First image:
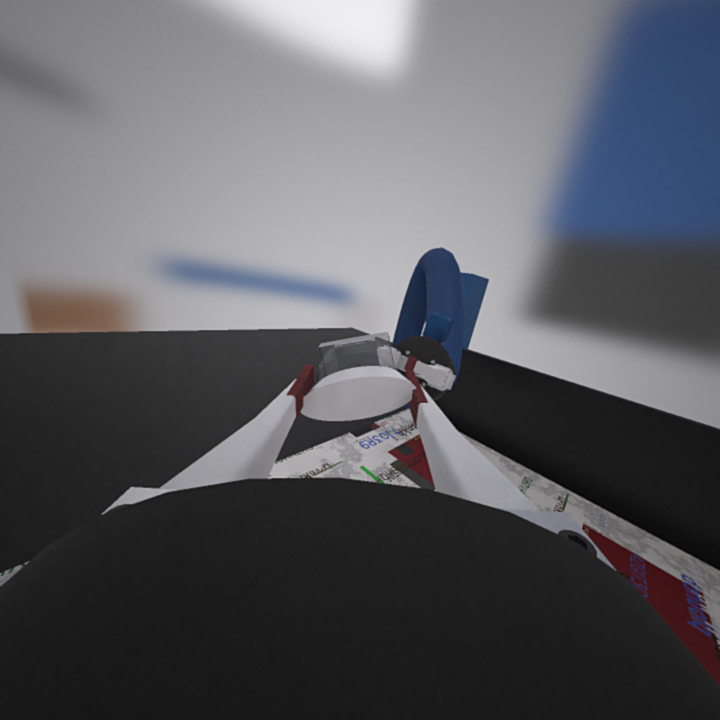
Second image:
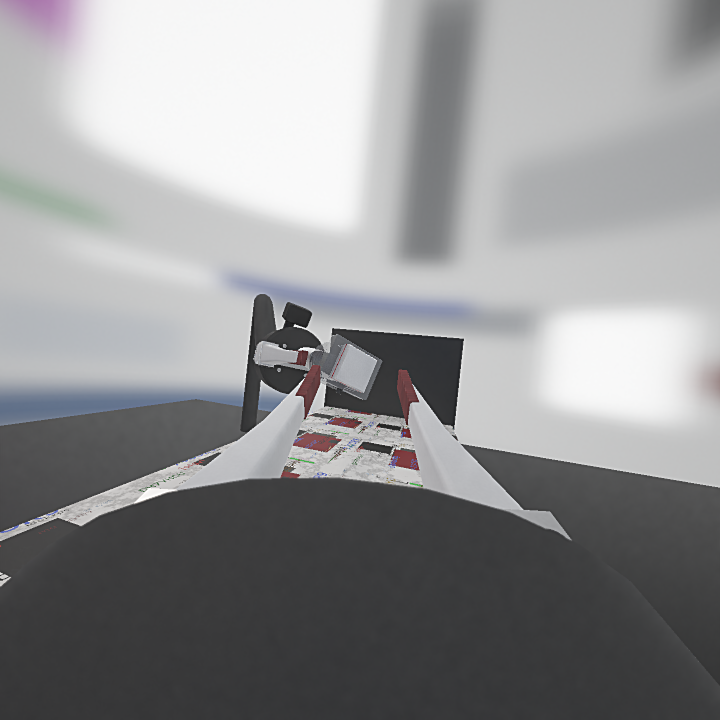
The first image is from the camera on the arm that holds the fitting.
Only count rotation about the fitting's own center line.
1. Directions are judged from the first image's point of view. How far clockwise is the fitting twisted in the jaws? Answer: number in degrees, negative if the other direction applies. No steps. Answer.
-13.3
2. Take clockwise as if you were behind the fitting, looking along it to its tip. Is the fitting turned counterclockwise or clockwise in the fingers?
counterclockwise
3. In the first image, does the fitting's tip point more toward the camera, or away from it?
away
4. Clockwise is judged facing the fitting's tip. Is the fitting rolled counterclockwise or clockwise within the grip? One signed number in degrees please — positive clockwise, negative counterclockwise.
+13.3
